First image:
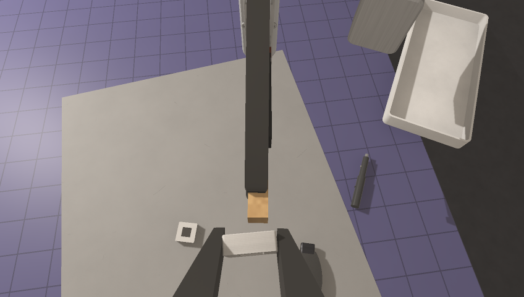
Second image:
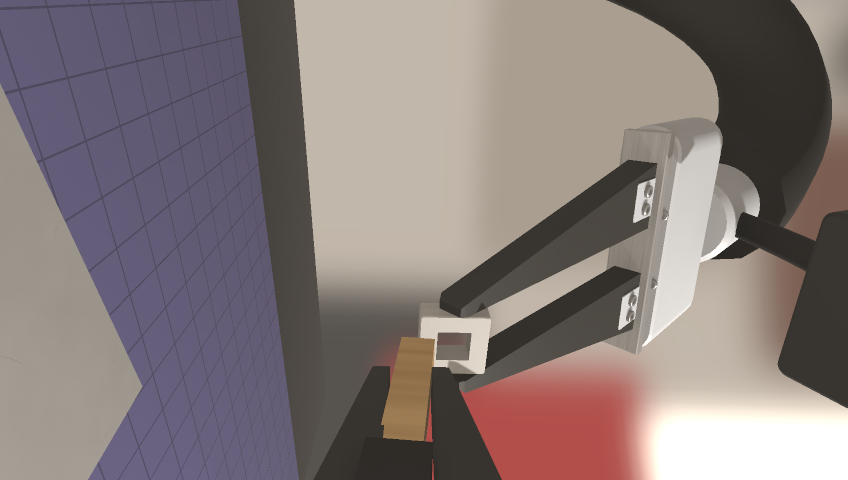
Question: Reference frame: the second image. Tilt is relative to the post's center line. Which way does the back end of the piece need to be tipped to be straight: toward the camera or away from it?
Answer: The back end needs to be tipped away from the camera.
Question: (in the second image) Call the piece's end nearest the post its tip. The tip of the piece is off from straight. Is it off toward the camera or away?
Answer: away
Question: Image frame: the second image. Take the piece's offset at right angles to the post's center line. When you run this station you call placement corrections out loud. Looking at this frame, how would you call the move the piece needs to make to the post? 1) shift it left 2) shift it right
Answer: 1
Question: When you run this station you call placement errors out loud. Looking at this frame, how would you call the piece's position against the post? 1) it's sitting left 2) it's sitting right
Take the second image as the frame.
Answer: 2
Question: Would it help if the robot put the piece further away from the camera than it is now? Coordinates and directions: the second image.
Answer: No
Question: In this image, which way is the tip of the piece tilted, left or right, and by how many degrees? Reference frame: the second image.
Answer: Right, 7.4 degrees
